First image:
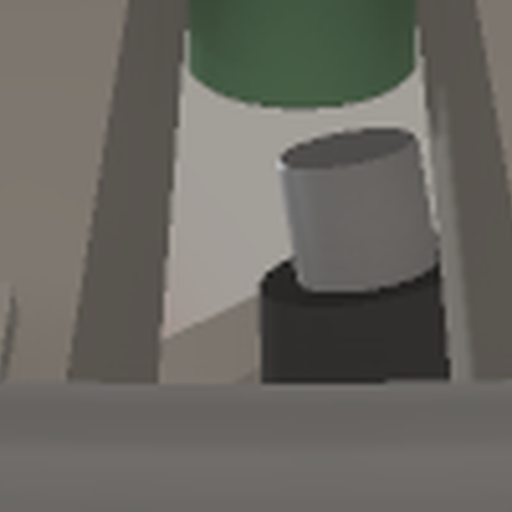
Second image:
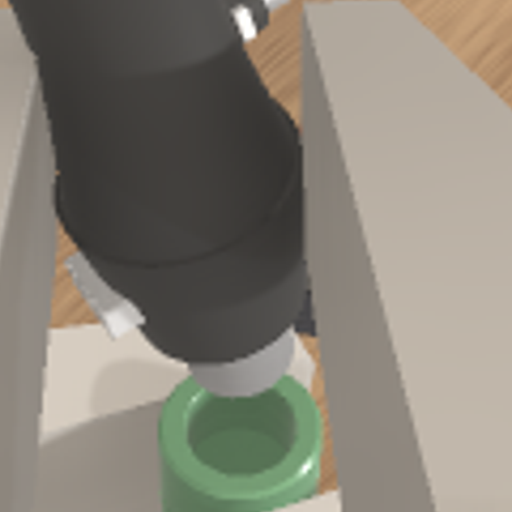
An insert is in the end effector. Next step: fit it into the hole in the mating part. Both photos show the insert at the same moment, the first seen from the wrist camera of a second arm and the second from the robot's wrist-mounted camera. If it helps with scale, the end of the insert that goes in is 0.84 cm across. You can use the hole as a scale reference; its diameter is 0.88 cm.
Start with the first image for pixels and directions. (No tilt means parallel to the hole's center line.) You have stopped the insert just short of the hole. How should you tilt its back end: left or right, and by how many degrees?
Left, 10°
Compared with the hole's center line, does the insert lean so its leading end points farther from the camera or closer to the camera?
farther
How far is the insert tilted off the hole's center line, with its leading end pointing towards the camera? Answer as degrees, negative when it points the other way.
-10
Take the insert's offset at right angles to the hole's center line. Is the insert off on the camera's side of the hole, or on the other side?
the other side
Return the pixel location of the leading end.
[346, 147]
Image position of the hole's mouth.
[302, 66]
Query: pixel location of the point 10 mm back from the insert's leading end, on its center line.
[375, 306]
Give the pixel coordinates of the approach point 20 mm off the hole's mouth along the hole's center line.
[304, 370]
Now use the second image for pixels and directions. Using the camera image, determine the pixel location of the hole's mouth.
[240, 426]
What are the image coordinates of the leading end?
[242, 356]
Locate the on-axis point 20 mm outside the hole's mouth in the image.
[243, 277]
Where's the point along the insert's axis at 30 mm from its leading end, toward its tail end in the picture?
[146, 82]
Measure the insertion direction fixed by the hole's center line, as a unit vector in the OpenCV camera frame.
[0.01, 0.74, 0.68]
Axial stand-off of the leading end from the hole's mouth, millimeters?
6 mm
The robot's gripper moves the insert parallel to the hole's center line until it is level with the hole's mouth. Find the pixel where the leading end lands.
[241, 396]
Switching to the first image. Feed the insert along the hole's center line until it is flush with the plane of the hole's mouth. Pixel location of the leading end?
[346, 57]
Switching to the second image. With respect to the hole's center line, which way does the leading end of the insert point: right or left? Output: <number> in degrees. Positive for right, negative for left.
13
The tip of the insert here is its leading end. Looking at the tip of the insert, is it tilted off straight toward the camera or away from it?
Toward
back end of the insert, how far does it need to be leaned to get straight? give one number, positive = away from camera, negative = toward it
-4°
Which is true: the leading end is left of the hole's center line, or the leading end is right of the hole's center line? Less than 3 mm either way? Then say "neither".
neither
